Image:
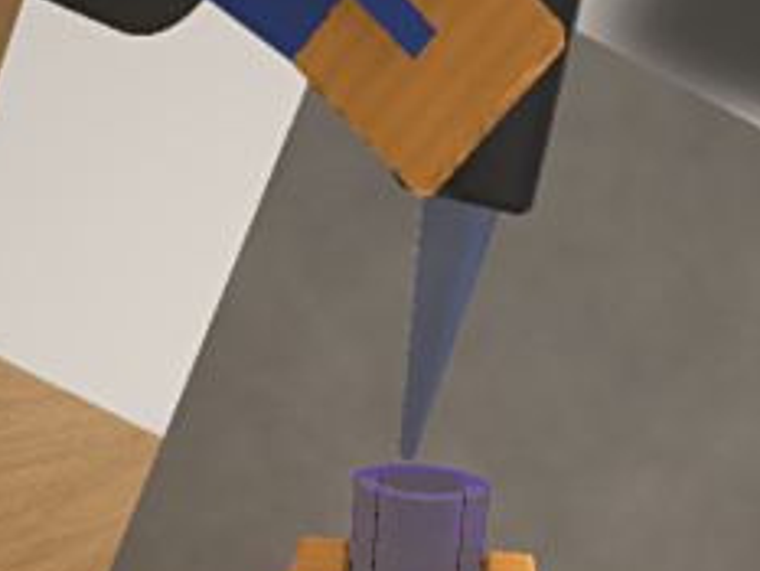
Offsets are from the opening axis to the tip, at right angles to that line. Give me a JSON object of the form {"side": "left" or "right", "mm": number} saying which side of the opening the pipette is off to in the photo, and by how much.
{"side": "left", "mm": 2.2}

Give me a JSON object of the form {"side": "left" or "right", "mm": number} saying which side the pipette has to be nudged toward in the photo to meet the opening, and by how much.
{"side": "right", "mm": 2.2}

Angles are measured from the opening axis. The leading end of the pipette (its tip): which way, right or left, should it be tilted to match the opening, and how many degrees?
Right, 8°
